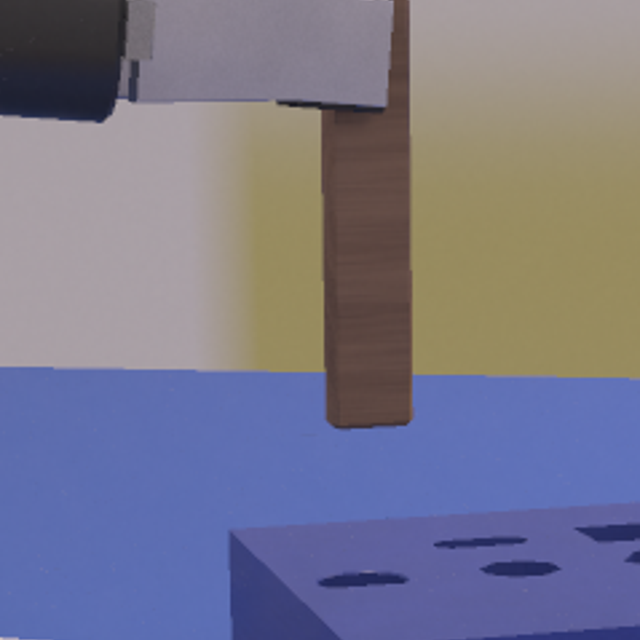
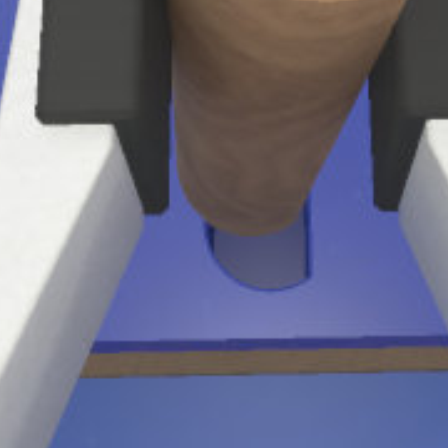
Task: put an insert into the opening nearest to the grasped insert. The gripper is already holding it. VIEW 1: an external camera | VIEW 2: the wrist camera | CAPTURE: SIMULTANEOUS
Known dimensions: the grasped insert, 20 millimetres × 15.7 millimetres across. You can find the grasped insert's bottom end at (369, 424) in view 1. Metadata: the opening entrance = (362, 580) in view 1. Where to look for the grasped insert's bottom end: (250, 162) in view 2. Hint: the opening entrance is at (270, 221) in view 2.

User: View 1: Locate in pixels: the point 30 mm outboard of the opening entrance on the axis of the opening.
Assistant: (359, 450)
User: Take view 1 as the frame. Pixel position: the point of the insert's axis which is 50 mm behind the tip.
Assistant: (366, 205)
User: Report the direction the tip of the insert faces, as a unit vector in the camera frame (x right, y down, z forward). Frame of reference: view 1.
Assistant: [0.01, 0.99, 0.17]
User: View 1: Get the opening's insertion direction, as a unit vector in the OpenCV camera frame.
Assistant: [0.02, 0.99, 0.11]
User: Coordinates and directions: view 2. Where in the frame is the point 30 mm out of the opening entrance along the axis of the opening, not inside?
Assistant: (270, 191)
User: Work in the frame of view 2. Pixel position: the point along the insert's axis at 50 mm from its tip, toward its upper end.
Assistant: (270, 73)
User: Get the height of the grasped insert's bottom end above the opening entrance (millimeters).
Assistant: 35.5 mm
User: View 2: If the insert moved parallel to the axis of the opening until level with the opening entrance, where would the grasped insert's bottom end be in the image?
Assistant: (254, 202)
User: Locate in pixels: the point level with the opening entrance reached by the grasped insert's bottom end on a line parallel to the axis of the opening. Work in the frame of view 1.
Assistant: (372, 577)
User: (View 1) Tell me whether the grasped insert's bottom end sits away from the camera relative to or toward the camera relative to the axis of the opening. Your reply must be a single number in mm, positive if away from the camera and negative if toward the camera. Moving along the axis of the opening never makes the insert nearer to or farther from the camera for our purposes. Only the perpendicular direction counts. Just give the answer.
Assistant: +3.2
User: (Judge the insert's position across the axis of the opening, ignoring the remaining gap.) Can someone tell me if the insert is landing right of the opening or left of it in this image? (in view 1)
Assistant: It's landing right of it.
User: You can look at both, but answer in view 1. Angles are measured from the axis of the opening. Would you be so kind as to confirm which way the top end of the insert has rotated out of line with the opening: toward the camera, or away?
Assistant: Toward
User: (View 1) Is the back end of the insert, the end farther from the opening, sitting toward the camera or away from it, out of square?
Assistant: Toward the camera
